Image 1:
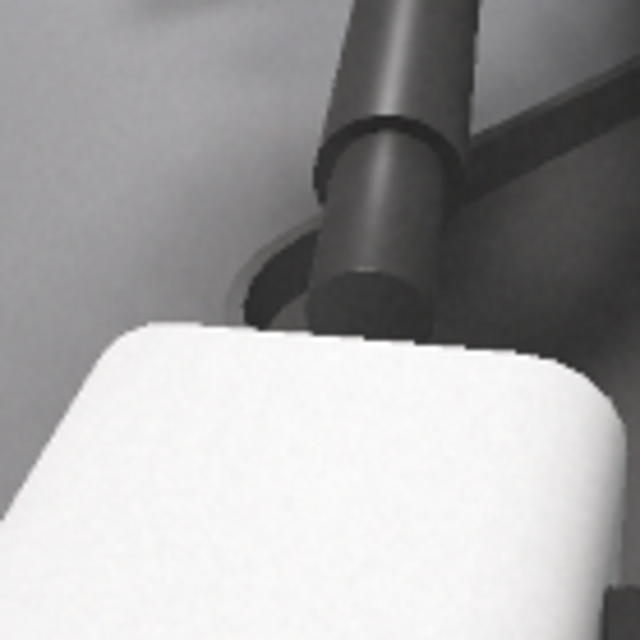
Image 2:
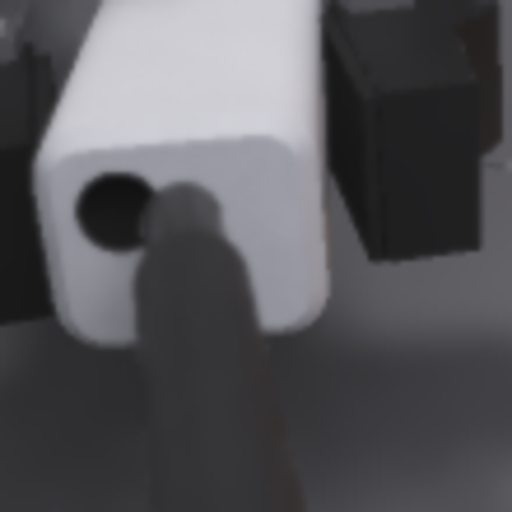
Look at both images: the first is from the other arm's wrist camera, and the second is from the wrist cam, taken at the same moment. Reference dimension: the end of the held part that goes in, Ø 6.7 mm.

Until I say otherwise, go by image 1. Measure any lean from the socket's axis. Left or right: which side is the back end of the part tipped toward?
Left
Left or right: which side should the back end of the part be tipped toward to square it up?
Right
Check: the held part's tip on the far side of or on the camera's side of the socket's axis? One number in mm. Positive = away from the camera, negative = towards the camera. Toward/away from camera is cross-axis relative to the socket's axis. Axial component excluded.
-0.5
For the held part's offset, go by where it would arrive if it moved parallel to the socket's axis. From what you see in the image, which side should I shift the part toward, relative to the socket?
The right
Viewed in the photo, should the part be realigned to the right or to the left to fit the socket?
Right
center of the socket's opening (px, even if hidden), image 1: (468, 465)
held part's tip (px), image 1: (368, 321)
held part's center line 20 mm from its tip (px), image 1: (397, 126)
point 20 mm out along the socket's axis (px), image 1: (528, 249)
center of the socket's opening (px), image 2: (119, 212)
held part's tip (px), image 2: (182, 218)
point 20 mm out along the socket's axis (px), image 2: (91, 324)
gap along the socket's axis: 7.6 mm
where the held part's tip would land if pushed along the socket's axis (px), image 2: (188, 180)
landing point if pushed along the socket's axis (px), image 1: (331, 411)
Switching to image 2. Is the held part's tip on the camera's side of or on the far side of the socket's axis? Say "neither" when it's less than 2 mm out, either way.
camera's side
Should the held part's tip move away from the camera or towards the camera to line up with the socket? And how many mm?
4.4 mm away
